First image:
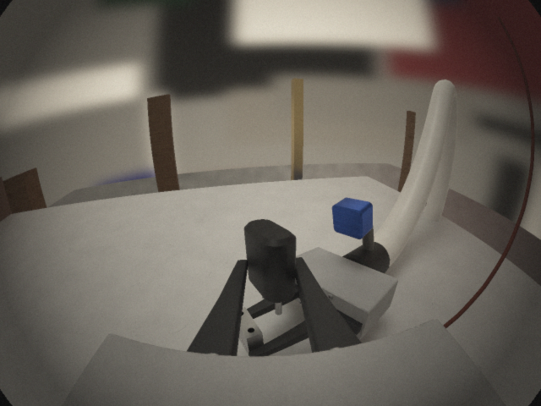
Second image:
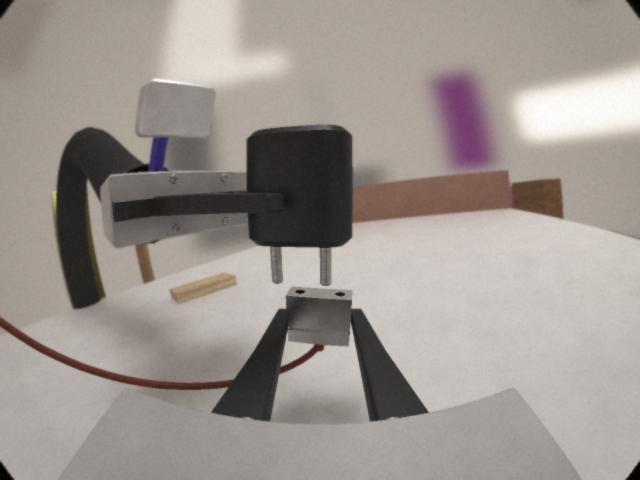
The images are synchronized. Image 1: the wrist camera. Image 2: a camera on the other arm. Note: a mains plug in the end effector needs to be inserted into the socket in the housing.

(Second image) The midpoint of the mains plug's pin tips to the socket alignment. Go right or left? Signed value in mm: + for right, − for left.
7.9

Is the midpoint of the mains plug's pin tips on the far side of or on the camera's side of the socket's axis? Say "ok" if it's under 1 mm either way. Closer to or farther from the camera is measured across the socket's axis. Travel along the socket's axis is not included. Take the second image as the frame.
camera's side

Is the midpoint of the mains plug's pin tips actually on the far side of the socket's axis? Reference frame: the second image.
no

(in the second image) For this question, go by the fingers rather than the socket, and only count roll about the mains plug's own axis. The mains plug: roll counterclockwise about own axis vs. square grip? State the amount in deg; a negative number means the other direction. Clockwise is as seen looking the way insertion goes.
27

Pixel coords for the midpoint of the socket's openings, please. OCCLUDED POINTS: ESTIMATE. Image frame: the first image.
(245, 321)

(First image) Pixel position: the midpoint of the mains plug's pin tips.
(271, 305)

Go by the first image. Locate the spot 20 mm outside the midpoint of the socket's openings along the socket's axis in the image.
(242, 301)

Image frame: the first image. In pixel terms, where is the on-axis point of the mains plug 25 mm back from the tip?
(270, 276)

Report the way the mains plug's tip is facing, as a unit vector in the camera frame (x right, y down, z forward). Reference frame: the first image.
[0.04, 0.97, 0.25]

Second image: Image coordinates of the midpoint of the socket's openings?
(320, 293)

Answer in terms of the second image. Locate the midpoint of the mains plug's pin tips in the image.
(301, 283)

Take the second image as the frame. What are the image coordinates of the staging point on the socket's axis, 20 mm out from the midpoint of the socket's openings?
(320, 252)

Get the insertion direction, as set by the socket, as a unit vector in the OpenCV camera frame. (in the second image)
[0.00, 0.98, 0.20]

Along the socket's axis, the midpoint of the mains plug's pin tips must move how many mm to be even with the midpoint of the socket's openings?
11.9 mm

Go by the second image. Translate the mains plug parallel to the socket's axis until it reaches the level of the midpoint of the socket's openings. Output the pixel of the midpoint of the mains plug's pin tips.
(301, 310)

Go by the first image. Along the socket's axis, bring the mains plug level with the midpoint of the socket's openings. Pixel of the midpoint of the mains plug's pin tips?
(272, 317)
